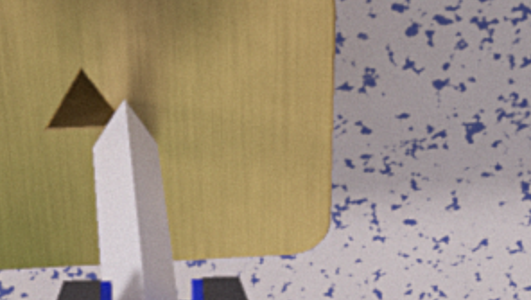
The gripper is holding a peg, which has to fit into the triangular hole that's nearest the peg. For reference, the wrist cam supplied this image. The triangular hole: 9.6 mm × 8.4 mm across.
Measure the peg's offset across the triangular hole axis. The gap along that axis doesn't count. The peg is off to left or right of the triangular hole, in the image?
Right
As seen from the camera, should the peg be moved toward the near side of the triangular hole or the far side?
near
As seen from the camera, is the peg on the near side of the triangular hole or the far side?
far
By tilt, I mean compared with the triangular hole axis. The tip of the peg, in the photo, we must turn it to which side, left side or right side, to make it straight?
right
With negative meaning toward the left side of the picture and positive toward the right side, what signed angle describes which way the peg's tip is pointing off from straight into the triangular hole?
-4°
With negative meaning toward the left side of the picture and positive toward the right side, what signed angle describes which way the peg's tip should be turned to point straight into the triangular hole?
+4°
